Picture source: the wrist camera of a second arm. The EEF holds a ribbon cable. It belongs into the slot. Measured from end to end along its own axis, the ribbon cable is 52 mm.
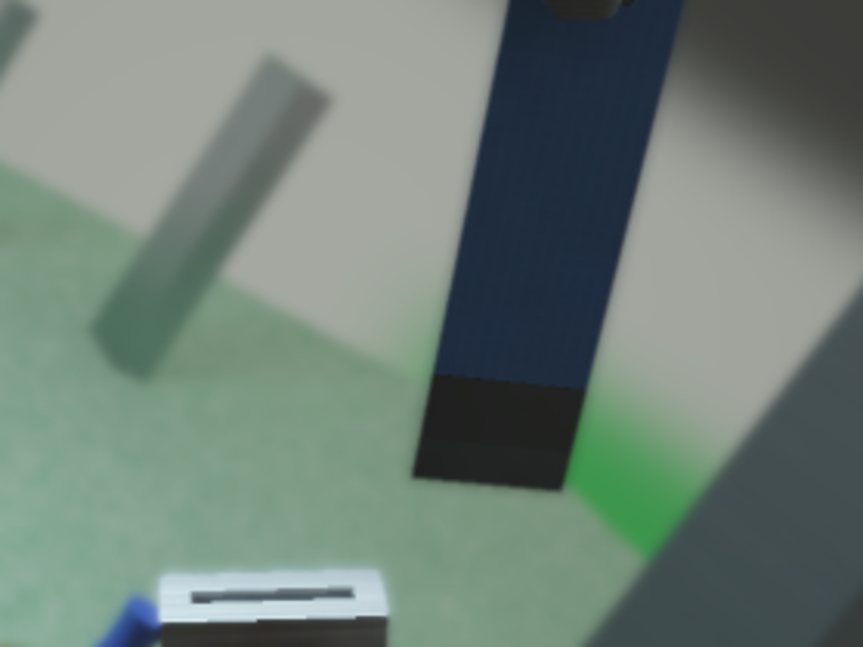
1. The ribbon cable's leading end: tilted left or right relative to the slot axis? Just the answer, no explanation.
Left
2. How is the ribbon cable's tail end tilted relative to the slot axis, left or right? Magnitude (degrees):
8° right
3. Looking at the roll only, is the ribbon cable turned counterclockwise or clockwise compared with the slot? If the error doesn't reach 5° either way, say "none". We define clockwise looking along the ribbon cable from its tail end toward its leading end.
none
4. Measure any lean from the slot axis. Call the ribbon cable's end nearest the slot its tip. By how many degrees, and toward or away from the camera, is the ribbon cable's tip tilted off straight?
4 degrees, toward the camera.
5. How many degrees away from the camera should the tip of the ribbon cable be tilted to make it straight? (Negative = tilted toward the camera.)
4°
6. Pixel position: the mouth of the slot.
(272, 595)
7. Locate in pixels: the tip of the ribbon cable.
(486, 484)
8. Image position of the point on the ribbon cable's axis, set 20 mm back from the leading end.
(535, 270)
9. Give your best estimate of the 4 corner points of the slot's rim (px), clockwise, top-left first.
(192, 593), (350, 588), (352, 596), (192, 601)
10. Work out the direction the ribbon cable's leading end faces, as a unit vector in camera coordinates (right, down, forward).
[-0.15, 0.92, 0.36]
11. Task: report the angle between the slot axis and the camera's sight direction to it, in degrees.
55
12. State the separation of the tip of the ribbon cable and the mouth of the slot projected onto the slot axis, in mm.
12.0
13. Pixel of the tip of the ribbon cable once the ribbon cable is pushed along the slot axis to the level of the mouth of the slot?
(477, 598)
